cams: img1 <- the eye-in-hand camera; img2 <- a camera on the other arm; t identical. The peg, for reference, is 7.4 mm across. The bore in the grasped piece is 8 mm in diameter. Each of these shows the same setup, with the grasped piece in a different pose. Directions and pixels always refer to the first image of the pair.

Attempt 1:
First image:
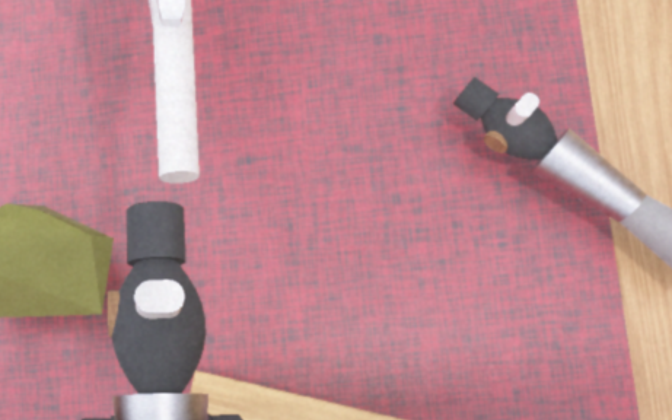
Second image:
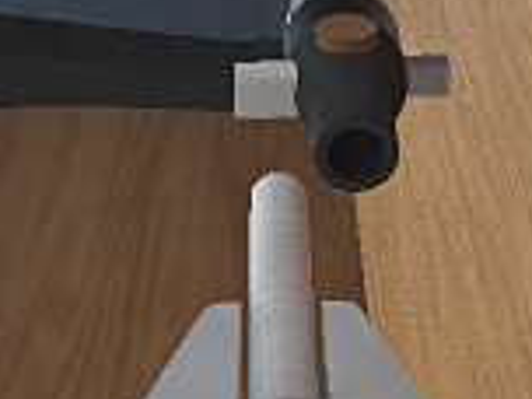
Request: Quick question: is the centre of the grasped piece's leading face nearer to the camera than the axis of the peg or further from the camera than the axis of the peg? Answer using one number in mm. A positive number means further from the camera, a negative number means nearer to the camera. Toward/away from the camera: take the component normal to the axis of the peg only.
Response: +10.4
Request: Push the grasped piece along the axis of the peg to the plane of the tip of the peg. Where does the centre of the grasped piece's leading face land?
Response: (154, 194)

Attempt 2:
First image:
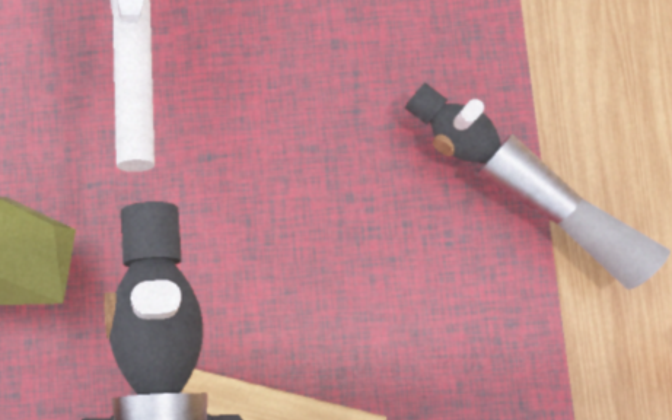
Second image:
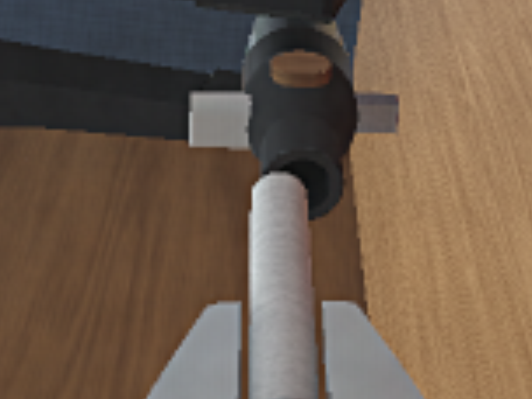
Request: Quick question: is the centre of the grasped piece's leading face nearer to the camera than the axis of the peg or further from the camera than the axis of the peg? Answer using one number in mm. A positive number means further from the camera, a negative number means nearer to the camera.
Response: +3.5
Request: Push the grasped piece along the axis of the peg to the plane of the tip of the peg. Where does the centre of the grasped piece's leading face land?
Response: (148, 170)

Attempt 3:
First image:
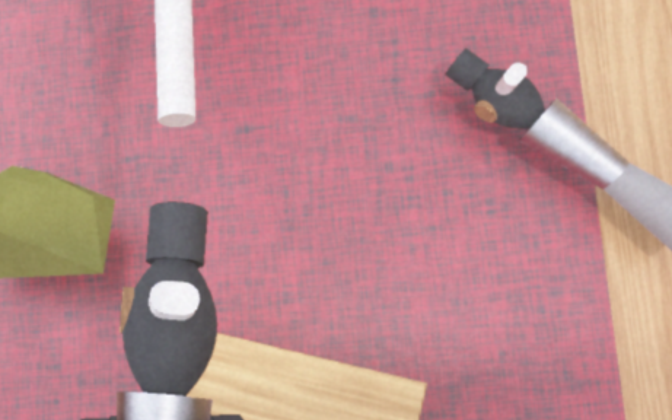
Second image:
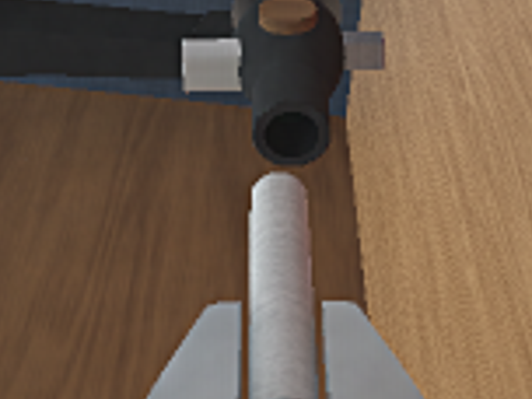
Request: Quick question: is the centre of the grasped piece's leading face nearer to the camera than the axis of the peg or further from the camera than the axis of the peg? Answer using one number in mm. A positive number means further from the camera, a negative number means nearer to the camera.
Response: +2.0
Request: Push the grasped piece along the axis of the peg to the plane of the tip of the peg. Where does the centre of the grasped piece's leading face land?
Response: (176, 123)

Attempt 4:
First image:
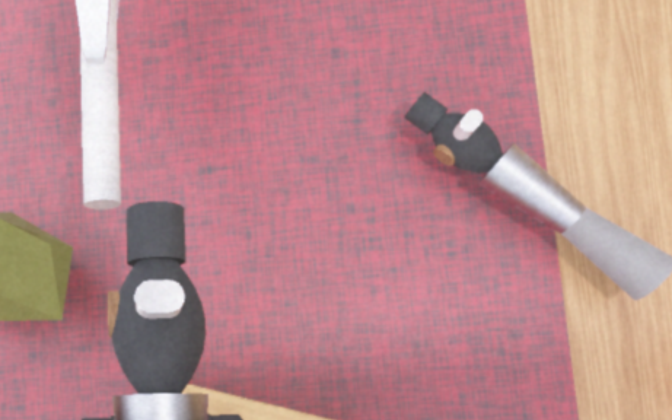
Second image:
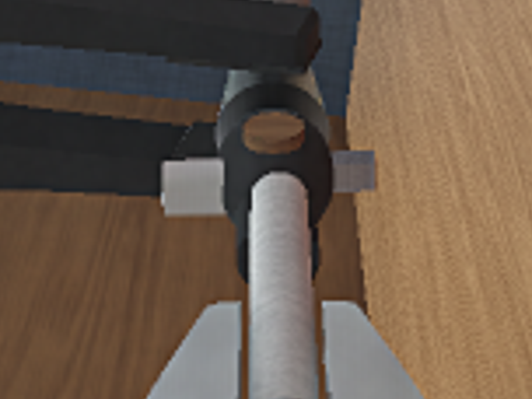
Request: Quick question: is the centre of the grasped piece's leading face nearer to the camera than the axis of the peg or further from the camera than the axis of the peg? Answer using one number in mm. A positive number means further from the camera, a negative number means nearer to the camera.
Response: -0.5
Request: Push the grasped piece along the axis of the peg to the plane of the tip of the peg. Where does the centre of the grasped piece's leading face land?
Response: (154, 202)
